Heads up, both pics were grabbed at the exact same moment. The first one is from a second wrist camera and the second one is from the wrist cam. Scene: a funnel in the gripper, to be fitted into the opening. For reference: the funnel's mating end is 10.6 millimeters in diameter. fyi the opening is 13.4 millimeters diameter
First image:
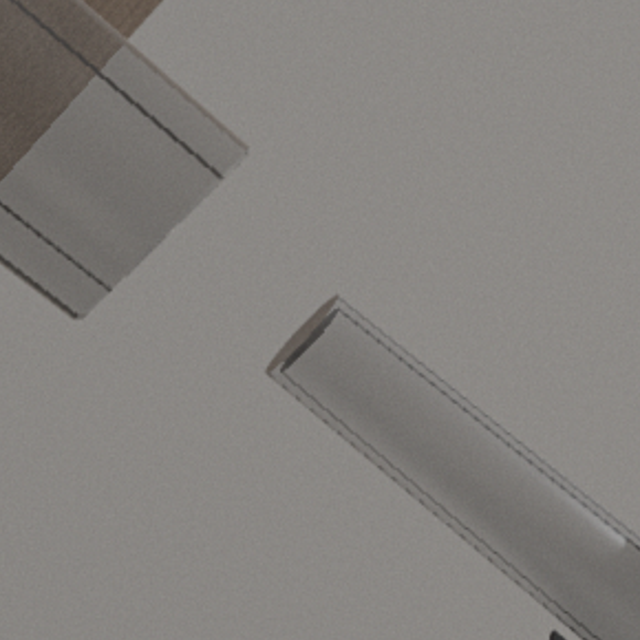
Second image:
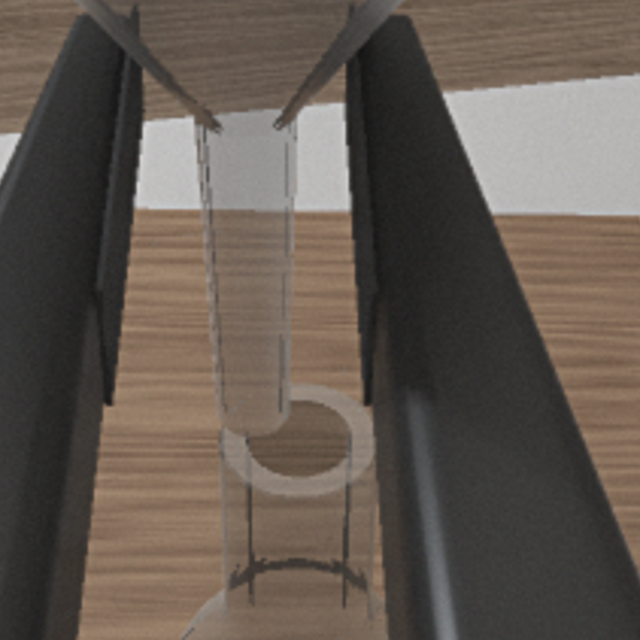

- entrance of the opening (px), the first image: (169, 234)
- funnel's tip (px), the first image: (302, 333)
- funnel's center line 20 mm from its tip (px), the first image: (478, 477)
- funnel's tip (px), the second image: (253, 410)
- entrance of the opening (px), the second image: (299, 437)
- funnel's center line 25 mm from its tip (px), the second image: (249, 245)
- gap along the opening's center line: 13.1 mm
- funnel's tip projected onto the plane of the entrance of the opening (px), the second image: (254, 487)
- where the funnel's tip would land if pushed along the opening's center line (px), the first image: (174, 228)
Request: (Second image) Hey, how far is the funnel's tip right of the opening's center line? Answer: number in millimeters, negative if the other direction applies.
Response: -5.6
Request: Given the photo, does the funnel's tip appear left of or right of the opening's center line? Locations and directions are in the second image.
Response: left
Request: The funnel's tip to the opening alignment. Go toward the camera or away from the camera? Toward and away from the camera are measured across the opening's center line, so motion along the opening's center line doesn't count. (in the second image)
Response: away
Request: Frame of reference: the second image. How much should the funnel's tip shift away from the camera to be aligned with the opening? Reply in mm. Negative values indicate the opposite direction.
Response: +8.3
